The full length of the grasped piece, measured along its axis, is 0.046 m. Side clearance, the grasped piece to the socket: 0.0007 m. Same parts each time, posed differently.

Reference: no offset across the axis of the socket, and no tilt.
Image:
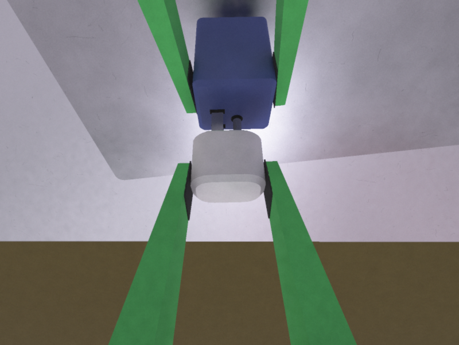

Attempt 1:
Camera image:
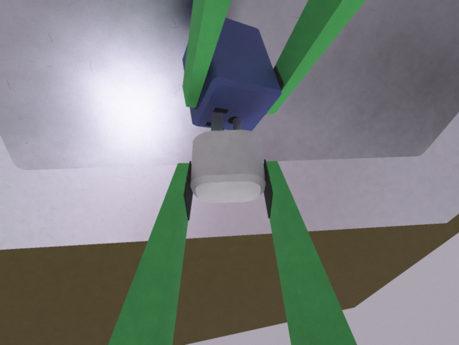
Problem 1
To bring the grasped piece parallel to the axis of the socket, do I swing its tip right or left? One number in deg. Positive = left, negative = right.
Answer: 9

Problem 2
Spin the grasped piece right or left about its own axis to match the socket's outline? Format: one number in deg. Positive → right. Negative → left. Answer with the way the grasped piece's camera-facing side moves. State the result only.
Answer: 27

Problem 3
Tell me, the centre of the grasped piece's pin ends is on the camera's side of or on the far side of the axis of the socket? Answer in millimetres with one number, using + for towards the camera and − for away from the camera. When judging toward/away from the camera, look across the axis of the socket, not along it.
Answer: 1.9

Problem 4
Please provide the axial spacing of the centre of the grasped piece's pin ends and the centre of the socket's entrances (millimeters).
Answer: 2.8 mm

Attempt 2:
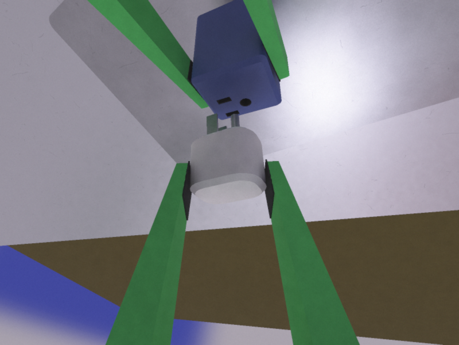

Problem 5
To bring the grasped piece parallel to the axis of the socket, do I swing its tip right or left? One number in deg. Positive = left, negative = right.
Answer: -3

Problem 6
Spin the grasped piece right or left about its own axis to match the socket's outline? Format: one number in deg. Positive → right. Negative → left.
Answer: 1

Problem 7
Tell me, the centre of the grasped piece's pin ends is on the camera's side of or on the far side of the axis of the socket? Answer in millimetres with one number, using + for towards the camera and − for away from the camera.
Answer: 1.6

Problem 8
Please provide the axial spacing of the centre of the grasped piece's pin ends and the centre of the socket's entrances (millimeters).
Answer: 11.5 mm

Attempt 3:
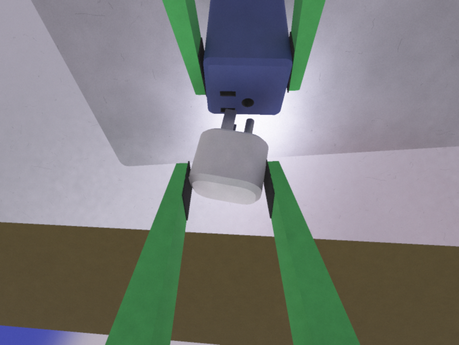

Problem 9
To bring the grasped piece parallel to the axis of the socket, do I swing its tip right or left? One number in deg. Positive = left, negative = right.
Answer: 10

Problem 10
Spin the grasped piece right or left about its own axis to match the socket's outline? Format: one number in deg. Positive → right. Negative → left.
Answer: 0

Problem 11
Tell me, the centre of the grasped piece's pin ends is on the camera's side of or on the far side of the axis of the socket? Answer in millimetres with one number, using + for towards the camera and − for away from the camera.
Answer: -7.4

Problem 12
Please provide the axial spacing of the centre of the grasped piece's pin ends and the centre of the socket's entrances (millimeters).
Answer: 5.1 mm

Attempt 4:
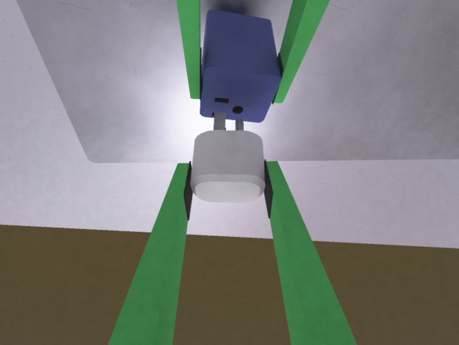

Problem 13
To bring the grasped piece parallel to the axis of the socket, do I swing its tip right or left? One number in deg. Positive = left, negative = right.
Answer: 2

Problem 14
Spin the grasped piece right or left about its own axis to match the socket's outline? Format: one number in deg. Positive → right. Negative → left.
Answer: 11

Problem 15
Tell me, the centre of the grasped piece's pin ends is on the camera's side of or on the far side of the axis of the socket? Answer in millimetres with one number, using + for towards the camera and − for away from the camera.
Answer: 3.2

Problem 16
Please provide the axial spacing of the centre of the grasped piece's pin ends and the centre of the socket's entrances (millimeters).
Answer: 11.9 mm

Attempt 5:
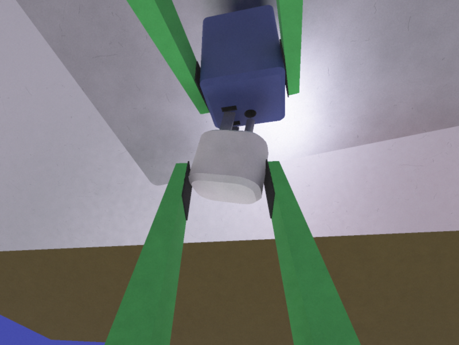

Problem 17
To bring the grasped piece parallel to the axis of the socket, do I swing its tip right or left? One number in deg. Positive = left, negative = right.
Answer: 13

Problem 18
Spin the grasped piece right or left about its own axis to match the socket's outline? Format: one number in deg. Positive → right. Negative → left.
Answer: 1

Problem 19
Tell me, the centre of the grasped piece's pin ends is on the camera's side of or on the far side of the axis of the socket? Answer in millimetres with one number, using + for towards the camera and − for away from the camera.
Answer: -1.9

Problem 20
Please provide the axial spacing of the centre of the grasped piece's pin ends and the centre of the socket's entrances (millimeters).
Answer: 2.0 mm

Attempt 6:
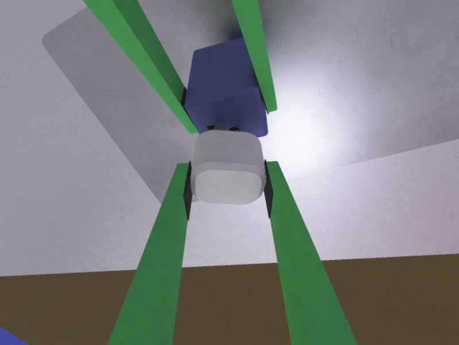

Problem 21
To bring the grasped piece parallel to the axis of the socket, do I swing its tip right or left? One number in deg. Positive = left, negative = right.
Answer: -1

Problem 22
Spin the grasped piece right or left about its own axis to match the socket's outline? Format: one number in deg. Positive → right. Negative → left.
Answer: -21

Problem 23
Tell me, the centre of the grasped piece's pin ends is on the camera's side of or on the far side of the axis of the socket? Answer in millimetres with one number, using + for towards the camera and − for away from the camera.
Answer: 2.1

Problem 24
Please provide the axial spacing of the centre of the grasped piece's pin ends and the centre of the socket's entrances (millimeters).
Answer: 1.5 mm

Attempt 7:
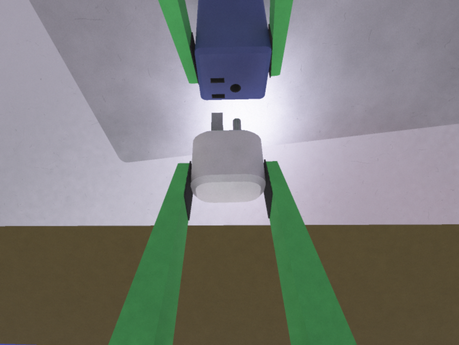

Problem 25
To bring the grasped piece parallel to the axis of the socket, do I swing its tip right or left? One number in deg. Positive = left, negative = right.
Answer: 0

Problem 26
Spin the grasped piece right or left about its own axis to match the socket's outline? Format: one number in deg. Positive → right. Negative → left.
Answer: 0

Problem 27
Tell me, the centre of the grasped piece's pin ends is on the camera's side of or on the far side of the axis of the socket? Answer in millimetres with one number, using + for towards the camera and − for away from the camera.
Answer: 0.0

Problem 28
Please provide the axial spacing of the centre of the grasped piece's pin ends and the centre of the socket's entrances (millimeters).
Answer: 25.9 mm
